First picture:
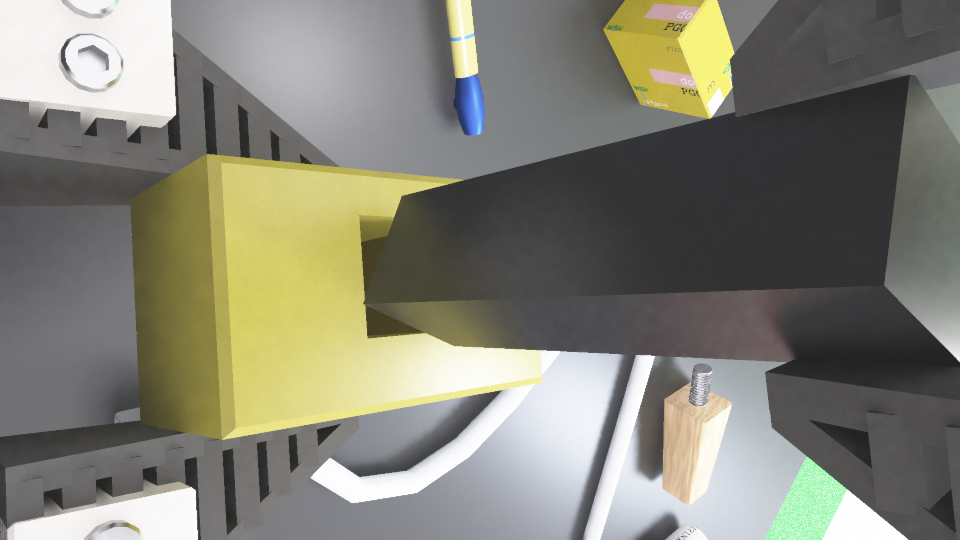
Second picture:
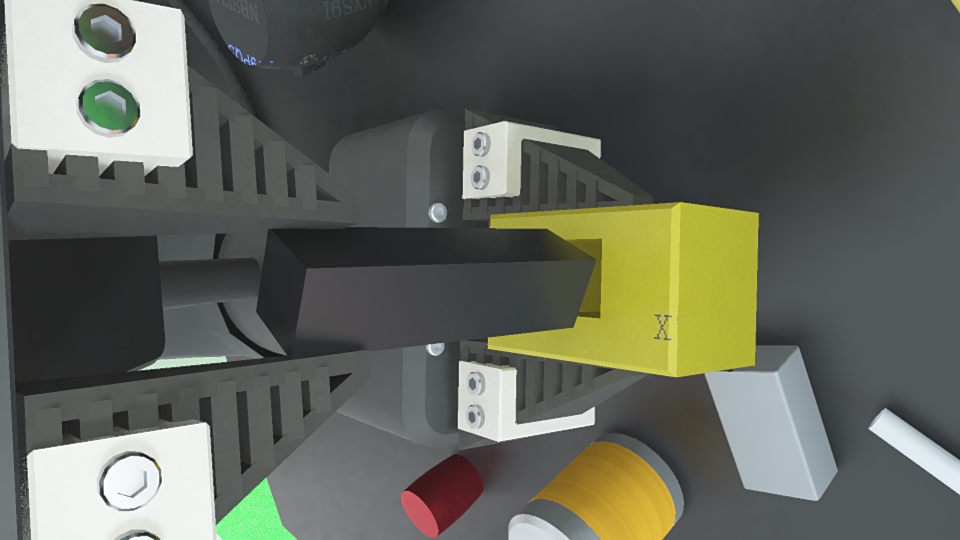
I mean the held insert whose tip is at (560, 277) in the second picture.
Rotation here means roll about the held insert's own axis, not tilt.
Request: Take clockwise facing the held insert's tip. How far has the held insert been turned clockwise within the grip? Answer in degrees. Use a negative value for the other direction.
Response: -31
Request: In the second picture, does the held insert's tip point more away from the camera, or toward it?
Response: away
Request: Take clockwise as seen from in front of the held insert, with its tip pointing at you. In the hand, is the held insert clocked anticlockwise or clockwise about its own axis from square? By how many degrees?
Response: 31 deg anticlockwise
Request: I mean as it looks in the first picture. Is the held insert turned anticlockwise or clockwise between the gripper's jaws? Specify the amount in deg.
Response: 31 deg clockwise
